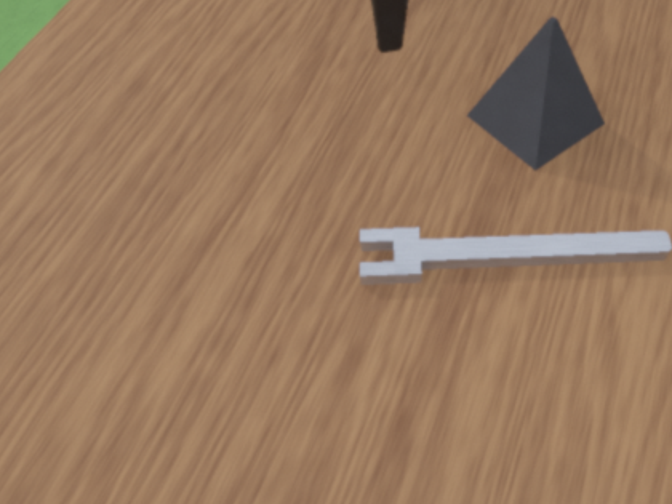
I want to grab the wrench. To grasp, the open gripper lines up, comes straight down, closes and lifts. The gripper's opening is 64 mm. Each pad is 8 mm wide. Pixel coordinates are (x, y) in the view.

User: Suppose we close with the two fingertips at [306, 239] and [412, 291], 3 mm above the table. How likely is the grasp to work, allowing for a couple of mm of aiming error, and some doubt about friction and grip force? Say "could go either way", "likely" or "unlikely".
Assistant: unlikely
